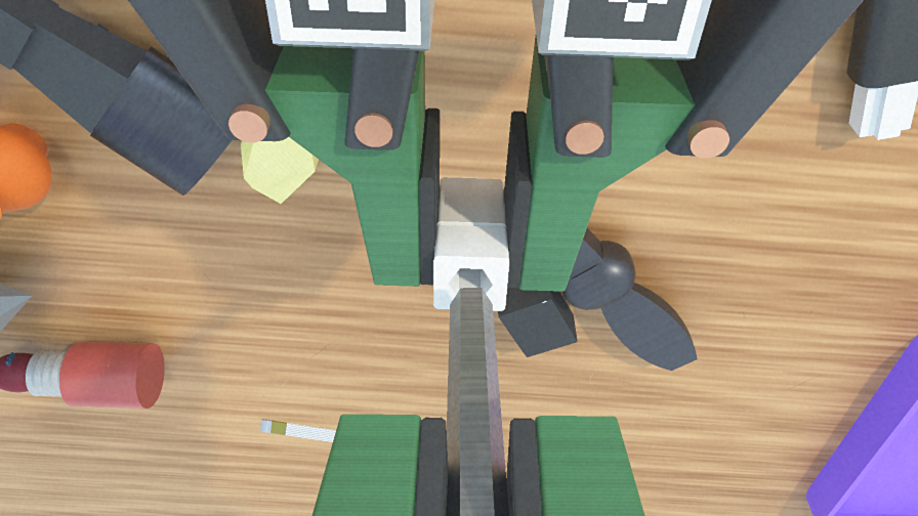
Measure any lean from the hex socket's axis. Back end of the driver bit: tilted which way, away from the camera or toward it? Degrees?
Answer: Toward the camera, 9°

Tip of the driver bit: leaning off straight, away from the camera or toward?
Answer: Away

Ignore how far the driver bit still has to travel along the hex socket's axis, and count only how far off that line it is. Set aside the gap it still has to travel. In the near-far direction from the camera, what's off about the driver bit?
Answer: It's too near the camera.

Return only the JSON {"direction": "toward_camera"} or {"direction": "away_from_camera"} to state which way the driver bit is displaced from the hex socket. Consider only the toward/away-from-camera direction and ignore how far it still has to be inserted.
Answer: {"direction": "toward_camera"}
